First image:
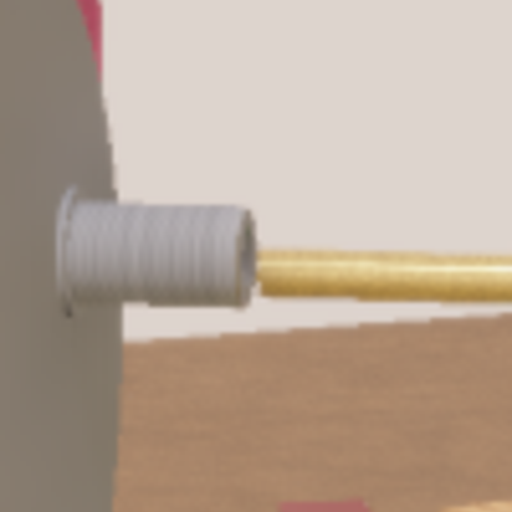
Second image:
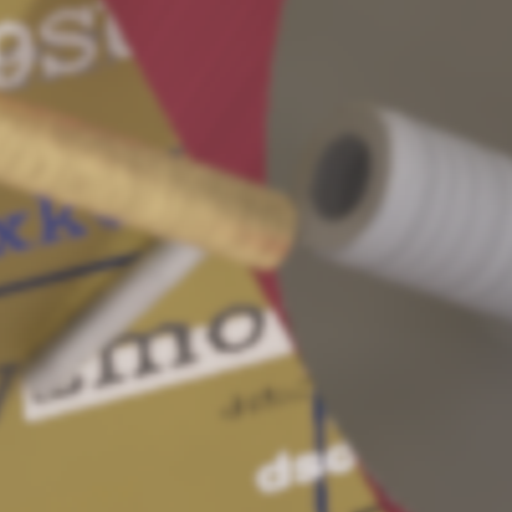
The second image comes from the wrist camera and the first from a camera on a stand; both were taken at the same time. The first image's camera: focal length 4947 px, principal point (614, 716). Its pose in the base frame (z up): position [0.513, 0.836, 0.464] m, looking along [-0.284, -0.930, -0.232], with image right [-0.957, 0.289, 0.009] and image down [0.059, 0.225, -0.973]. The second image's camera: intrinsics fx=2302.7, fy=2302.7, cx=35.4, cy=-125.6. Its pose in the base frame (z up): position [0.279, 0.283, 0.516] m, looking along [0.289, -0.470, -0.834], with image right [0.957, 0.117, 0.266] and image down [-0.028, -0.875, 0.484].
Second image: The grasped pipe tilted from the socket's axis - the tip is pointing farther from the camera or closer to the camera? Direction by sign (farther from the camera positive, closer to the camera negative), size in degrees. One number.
0
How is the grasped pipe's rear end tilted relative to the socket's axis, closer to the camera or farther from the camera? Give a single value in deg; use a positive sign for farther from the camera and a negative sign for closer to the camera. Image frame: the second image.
0
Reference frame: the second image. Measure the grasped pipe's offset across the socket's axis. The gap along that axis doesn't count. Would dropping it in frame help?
No
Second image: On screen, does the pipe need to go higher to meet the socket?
Yes
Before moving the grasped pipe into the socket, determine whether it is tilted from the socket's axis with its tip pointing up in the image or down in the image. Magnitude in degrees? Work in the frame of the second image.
0°
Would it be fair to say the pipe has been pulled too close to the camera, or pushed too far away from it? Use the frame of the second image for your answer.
pushed
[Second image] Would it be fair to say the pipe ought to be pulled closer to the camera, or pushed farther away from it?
pulled
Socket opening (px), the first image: (247, 257)
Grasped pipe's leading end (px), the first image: (262, 272)
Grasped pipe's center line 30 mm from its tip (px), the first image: (472, 278)
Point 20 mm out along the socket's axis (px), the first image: (389, 261)
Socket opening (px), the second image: (340, 177)
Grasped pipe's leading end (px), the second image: (270, 231)
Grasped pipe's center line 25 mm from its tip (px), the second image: (45, 153)
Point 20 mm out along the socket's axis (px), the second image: (160, 111)
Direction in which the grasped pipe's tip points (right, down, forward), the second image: [0.82, 0.34, 0.46]
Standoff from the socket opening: 0.2 mm
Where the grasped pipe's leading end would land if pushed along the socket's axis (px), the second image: (272, 231)
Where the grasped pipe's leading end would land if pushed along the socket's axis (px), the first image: (261, 272)
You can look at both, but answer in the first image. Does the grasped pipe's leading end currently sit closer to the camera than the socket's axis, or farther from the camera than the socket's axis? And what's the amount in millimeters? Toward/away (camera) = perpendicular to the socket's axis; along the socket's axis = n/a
Farther, 9.5 mm
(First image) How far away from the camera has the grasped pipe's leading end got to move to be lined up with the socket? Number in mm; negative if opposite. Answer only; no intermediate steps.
-9.5
